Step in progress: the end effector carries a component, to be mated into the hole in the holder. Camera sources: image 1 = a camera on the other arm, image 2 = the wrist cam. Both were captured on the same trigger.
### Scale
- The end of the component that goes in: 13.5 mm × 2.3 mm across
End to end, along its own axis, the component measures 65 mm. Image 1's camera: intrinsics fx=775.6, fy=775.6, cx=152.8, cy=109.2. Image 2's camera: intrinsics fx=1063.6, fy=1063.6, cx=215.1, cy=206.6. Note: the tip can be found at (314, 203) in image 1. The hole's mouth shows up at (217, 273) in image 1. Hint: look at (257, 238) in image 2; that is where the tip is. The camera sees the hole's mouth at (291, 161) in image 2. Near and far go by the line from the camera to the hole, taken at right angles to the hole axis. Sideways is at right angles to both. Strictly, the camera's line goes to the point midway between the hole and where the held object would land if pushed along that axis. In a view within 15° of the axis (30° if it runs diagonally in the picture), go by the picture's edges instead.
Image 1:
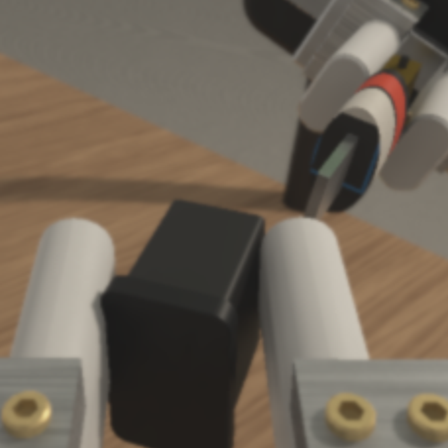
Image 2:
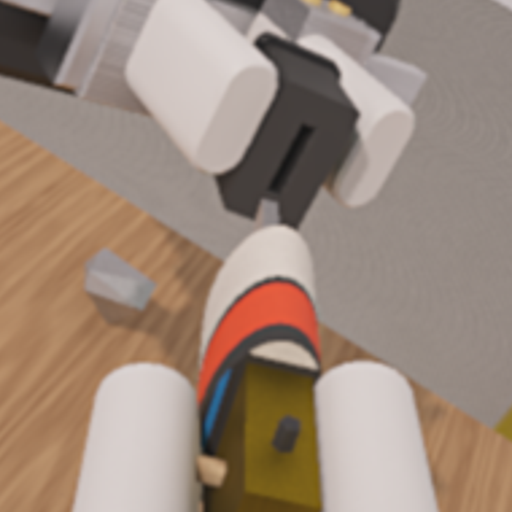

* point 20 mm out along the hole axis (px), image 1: (249, 204)
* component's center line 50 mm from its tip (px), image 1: (381, 111)
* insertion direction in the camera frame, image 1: [-0.36, 0.45, -0.81]
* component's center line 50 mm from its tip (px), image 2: (256, 468)
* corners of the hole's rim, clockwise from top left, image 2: (303, 124), (315, 130), (279, 196), (267, 191)
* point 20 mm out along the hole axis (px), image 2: (315, 212)
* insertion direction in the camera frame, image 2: [-0.13, -0.44, 0.89]
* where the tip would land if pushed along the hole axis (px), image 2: (229, 158)
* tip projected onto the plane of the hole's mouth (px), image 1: (278, 305)
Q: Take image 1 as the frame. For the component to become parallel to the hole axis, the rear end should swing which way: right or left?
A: left
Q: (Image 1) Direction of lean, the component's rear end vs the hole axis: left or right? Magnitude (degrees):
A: right, 9 degrees
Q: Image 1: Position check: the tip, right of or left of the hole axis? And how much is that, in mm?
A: right, 10.8 mm
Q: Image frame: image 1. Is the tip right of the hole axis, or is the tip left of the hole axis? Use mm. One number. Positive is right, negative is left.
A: +10.8
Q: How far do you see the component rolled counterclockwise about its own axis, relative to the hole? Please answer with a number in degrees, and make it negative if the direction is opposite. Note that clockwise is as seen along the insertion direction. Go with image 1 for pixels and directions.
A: +11
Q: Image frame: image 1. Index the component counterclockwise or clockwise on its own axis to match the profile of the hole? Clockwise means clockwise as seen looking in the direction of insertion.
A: clockwise
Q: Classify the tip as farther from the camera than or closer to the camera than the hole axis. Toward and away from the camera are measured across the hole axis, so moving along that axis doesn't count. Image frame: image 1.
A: farther
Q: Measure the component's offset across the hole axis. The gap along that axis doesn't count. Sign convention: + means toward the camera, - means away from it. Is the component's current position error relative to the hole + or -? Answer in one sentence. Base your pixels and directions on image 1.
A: The error is -.
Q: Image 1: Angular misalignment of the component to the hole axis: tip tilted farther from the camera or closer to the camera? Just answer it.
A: closer
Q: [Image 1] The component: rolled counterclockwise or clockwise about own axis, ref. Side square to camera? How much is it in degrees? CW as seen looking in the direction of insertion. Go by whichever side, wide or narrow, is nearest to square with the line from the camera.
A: clockwise, 14 degrees
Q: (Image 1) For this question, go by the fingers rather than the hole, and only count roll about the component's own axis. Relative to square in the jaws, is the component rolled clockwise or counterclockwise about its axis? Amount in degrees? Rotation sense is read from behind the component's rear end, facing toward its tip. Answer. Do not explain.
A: clockwise, 16 degrees
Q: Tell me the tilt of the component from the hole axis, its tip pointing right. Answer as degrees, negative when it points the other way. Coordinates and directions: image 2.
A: +9
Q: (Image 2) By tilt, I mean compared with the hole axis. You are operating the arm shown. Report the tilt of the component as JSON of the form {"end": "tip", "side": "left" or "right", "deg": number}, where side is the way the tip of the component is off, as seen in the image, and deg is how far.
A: {"end": "tip", "side": "right", "deg": 9}
